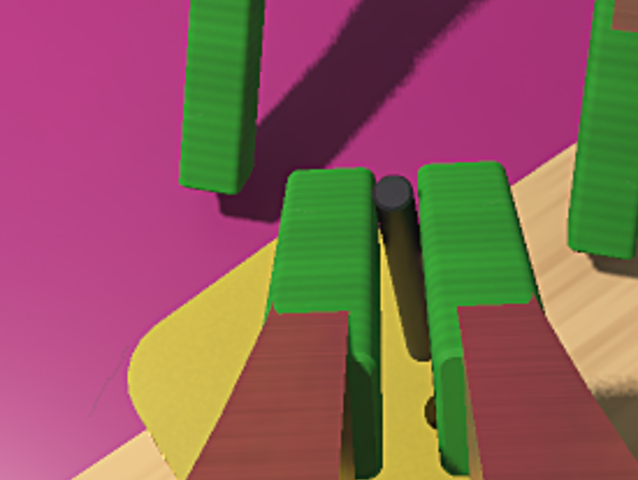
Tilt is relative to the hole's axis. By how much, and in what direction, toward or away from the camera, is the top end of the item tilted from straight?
2.2° away from the camera
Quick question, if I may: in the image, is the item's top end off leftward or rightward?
It is off 2.5° leftward.
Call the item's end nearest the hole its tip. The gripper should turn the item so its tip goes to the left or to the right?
So the tip goes to the left.
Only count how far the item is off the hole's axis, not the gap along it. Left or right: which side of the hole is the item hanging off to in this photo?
left
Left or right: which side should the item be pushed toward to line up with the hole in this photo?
right
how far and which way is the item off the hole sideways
1.8 mm left
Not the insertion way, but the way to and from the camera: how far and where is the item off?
5.0 mm too far from the camera
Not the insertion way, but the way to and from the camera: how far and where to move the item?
5.0 mm closer to the camera
